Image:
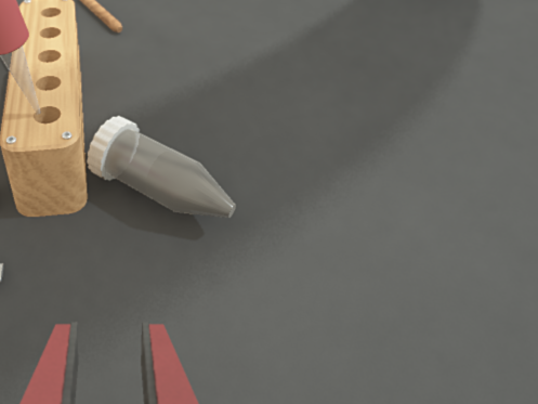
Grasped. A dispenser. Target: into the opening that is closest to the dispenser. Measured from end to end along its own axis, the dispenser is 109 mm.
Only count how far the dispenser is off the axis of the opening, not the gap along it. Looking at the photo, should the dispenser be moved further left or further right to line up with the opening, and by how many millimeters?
Further right, 3.7 mm
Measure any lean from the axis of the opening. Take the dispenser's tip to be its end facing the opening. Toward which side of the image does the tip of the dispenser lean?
Right
